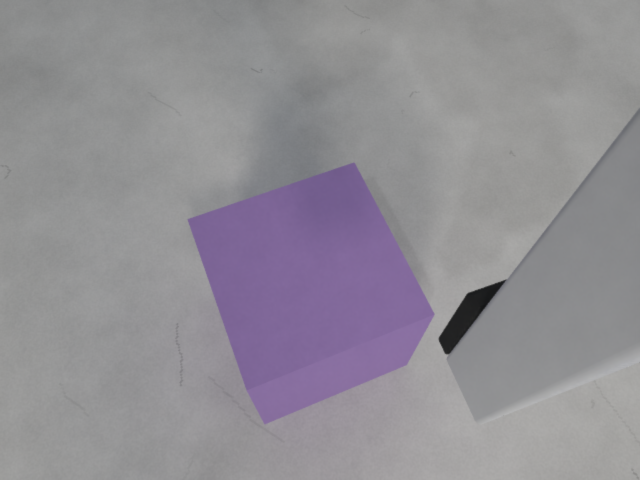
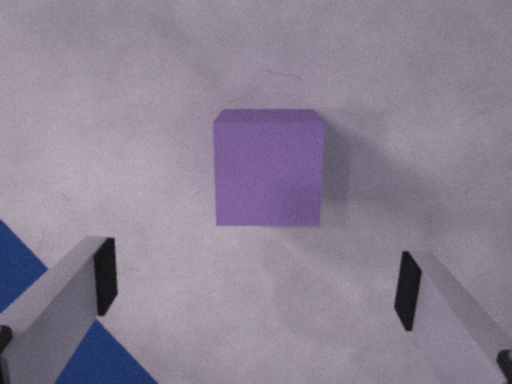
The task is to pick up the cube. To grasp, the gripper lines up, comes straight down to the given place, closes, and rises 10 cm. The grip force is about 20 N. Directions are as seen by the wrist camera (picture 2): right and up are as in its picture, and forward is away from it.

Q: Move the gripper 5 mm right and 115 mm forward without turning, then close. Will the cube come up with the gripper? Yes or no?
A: No

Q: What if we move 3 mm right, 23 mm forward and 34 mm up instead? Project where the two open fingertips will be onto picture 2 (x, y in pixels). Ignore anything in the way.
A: (143, 169) and (386, 180)

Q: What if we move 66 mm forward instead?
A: (159, 243) and (354, 252)

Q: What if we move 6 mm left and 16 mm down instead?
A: (98, 312) and (379, 326)

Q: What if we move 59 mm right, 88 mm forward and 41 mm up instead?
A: (279, 161) and (457, 169)

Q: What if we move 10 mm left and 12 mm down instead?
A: (85, 300) and (366, 314)
